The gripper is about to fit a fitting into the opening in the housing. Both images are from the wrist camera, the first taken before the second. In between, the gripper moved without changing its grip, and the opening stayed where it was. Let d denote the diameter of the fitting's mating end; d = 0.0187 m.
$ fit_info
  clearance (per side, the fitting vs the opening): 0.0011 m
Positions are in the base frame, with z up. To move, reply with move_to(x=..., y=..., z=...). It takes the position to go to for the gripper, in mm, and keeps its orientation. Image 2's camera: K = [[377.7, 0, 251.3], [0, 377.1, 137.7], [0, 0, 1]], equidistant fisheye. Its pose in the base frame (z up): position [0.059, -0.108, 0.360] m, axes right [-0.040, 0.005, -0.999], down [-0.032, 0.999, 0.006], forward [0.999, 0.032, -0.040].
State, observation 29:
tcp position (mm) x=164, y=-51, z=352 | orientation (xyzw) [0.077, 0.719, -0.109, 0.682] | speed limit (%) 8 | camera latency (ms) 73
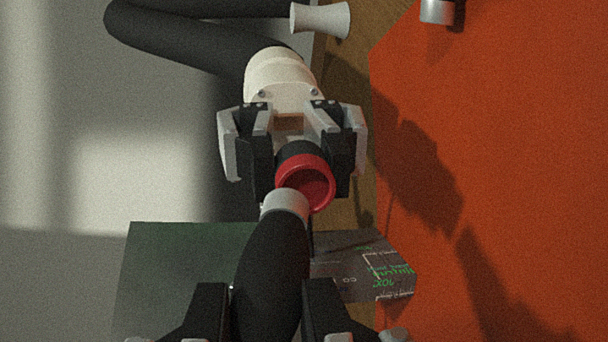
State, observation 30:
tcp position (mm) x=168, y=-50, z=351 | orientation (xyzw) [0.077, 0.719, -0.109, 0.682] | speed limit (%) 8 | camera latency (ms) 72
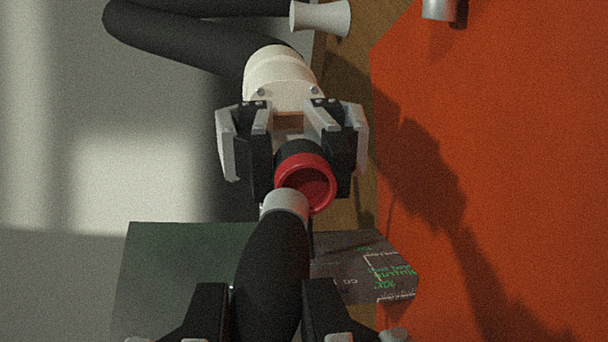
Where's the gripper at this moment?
x=168, y=-50, z=351

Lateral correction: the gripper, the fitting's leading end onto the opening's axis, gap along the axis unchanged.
move_to(x=166, y=-53, z=343)

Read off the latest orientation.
[0.077, 0.719, -0.109, 0.682]

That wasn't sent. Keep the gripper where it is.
move_to(x=168, y=-50, z=351)
